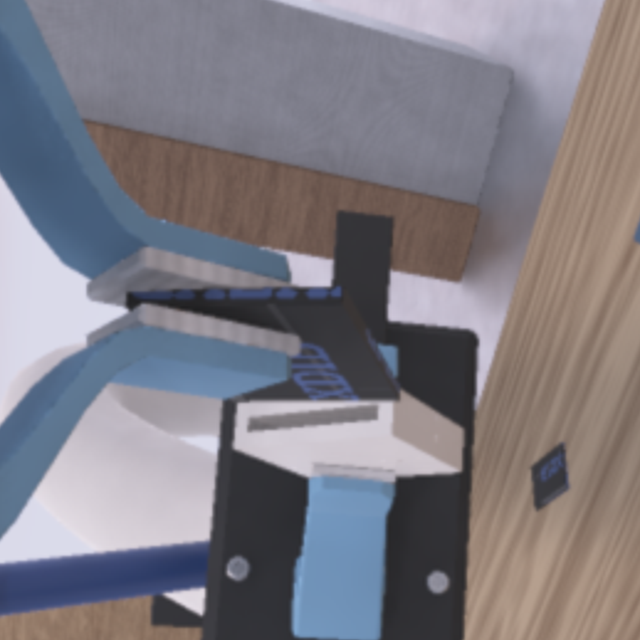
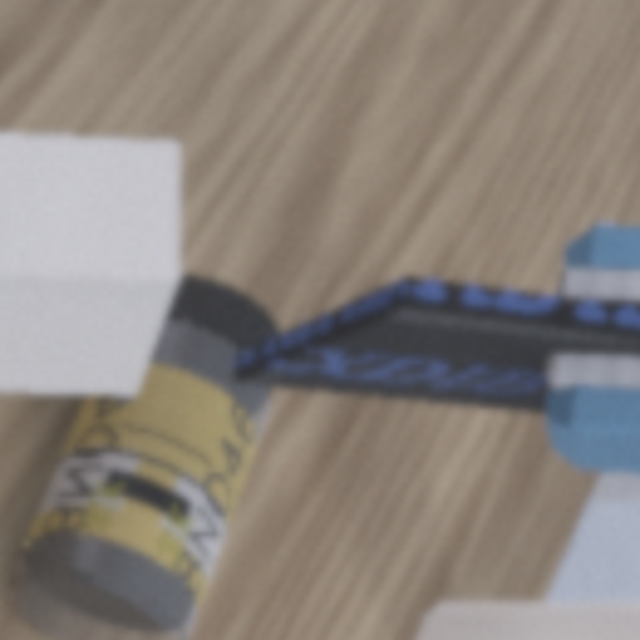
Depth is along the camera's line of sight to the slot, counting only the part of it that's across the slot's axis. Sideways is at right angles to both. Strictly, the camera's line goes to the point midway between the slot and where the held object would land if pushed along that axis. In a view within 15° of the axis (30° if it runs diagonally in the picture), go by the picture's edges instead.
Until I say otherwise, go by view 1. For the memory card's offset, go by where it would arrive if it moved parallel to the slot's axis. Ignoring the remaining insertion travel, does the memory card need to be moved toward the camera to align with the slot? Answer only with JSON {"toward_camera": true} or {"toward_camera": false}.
{"toward_camera": false}

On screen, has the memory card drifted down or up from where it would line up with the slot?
Up

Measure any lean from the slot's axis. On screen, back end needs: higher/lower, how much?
Lower, 9°

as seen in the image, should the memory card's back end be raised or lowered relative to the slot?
it should be lowered.

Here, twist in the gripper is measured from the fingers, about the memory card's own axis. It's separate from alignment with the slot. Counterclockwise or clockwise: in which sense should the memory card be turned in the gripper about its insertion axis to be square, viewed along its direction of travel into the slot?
Counterclockwise

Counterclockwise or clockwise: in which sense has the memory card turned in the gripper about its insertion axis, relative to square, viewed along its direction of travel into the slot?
Clockwise

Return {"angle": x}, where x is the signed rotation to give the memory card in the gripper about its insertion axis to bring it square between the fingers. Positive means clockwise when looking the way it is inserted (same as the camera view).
{"angle": -2}

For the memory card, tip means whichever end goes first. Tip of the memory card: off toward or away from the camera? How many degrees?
Away, 16°

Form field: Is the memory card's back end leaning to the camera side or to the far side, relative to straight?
The back end leans 16° to the camera side.

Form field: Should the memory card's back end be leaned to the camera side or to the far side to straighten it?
The back end should be leaned 16° to the far side.
